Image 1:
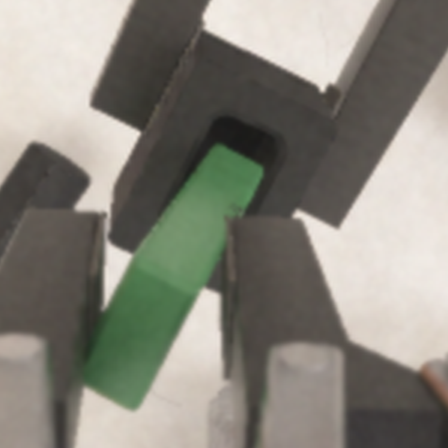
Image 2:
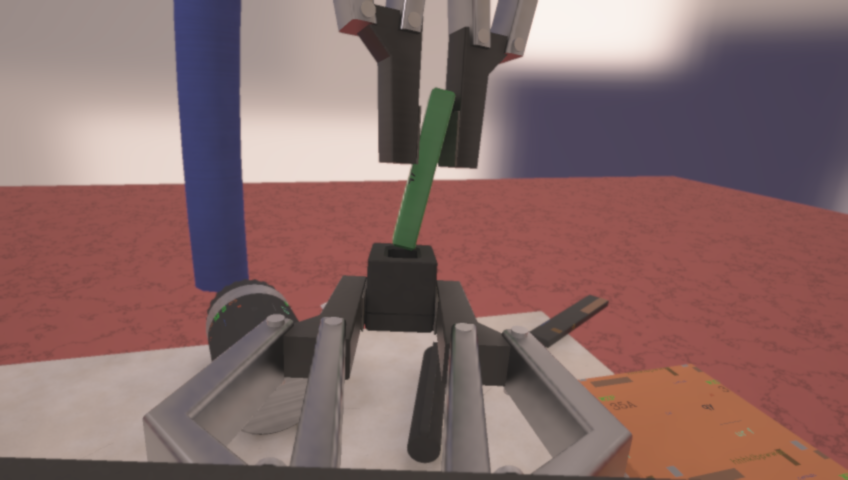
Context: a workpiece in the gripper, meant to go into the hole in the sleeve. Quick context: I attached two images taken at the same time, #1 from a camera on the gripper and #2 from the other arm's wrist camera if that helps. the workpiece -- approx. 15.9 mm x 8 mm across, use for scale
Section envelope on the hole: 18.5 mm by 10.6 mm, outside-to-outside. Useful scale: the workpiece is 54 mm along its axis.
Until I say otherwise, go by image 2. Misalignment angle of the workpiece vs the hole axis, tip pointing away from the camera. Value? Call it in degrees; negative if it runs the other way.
-2.9
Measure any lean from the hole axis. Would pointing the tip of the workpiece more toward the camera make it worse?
Yes
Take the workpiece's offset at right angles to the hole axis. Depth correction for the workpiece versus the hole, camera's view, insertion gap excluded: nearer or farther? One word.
nearer
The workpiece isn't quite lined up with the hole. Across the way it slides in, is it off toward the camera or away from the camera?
away
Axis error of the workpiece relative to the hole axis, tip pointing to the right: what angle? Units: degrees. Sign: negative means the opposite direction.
-11.5
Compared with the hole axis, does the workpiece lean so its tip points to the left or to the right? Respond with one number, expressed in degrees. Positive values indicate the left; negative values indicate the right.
11.5
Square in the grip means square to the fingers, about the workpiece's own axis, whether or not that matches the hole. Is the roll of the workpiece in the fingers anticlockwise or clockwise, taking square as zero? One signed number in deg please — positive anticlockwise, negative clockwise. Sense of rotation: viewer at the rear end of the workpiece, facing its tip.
-23.8
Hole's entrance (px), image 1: (222, 184)
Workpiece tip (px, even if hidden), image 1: (216, 202)
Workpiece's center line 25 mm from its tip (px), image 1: (184, 253)
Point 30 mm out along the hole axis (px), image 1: (234, 256)
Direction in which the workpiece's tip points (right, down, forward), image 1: [0.13, -0.17, 0.98]
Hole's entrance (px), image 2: (402, 251)
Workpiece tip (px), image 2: (402, 245)
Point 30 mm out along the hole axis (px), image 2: (407, 165)
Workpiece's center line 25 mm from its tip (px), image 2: (420, 176)
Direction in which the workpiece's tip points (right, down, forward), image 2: [-0.26, 0.96, 0.12]
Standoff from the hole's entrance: 2 mm
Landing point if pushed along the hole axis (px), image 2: (402, 250)
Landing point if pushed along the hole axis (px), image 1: (216, 198)
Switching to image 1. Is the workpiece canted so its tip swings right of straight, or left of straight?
Right
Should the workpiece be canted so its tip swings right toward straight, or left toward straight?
Left
